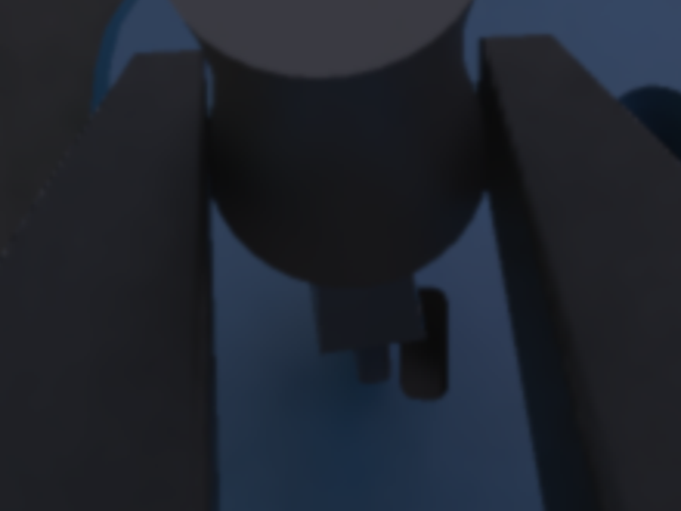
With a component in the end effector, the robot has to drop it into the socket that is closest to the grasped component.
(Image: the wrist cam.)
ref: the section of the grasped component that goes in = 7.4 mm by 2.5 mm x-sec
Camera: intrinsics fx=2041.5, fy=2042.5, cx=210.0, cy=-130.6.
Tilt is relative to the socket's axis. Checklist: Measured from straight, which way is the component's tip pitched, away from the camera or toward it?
The tip is pitched 3° toward the camera.
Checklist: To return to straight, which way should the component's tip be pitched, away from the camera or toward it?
The tip should be pitched 3° away from the camera.
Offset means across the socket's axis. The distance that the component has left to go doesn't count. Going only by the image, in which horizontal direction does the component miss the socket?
Leftward
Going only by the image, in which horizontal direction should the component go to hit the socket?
Rightward
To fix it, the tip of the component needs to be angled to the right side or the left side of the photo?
It needs to be angled to the left side.
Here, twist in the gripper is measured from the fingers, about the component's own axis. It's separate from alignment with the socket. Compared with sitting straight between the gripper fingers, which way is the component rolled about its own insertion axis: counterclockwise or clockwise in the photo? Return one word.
counterclockwise
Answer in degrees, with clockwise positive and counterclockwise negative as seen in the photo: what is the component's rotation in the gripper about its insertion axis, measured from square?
-5°
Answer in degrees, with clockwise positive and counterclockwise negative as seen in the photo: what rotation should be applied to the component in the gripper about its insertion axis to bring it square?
+5°
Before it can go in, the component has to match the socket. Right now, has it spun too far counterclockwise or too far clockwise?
counterclockwise
